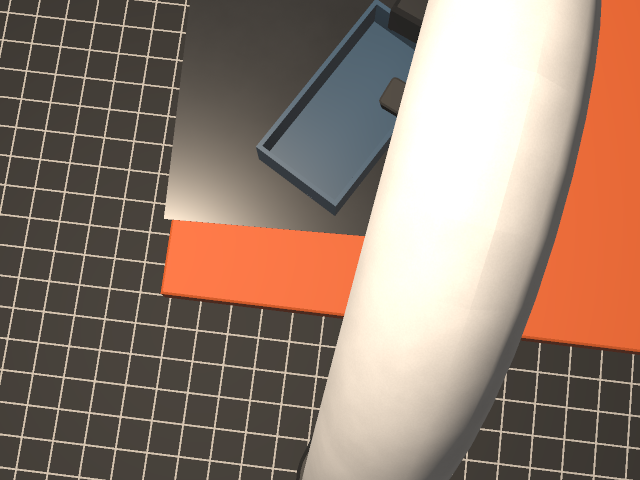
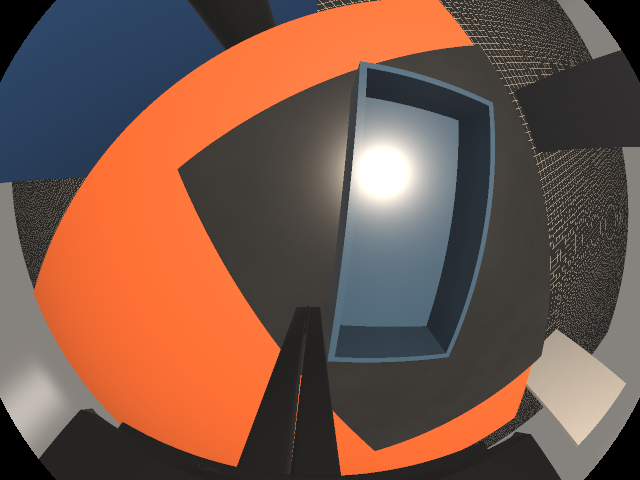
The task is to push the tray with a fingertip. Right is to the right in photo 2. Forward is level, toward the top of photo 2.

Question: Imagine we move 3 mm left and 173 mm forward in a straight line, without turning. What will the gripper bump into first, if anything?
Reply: Nothing
